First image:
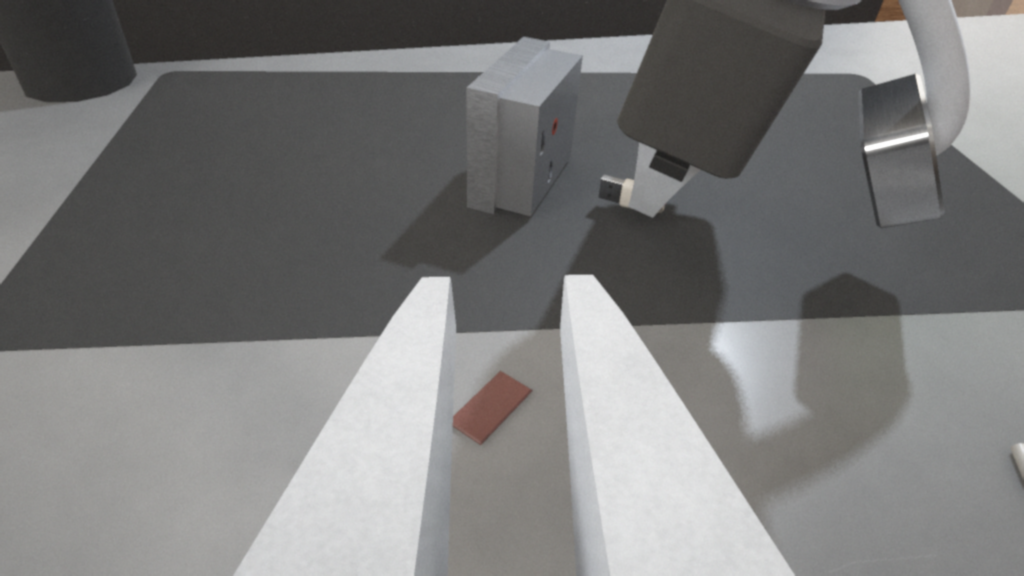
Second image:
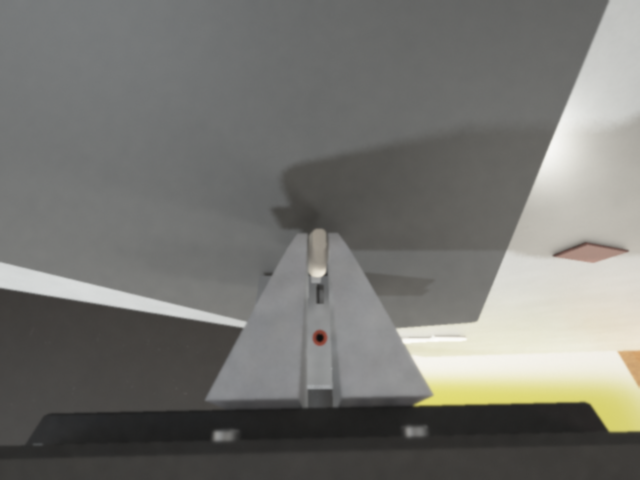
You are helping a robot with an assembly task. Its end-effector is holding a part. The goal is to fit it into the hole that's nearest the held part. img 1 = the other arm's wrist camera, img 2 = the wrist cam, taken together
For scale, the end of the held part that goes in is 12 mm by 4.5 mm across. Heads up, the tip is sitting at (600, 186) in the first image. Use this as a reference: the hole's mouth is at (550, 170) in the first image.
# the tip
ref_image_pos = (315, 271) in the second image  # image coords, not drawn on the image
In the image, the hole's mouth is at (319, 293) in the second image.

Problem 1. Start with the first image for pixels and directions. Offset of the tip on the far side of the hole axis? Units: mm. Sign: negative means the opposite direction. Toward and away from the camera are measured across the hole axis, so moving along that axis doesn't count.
3.4
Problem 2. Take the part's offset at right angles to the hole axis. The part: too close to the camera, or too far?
Too far
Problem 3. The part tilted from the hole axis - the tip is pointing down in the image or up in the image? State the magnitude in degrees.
Up, 1 deg
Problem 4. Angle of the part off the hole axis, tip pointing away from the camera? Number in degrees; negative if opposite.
3
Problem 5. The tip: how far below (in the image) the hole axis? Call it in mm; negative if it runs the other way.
1.6
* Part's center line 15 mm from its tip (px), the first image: (628, 193)
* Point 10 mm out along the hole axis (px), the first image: (568, 175)
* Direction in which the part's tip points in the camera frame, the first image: [-0.91, -0.31, 0.29]
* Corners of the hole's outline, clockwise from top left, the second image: (315, 283), (323, 283), (324, 303), (315, 303)
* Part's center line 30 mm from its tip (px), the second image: (318, 244)
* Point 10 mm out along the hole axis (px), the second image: (319, 288)
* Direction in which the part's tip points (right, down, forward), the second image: [-0.06, 0.50, 0.87]
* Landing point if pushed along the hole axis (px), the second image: (316, 288)
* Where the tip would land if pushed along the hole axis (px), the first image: (551, 174)
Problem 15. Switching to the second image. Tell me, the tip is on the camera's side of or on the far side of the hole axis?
Far side
